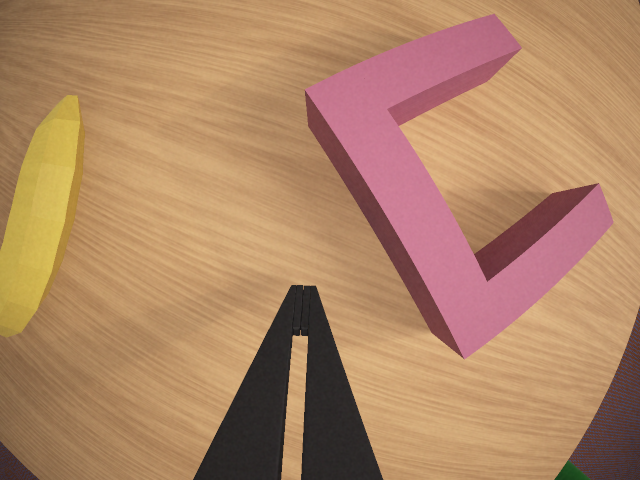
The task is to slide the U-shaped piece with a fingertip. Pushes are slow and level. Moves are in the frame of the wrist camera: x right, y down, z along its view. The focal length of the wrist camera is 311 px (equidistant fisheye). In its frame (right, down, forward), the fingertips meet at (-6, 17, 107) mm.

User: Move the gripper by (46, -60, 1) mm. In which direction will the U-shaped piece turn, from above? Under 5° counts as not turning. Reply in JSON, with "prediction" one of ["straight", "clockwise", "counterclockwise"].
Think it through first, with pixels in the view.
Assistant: The push goes from (303, 288) to (427, 126).
In the view, it goes mostly up.
The center of mass is at (459, 179). Projected to the push's height, it's at (452, 182).
The push's line passes left of the center of mass.
Pushing up, left of the center of mass, turns it clockwise.
Answer: {"prediction": "clockwise"}

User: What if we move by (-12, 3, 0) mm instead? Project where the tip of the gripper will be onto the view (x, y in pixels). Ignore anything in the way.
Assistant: (269, 296)
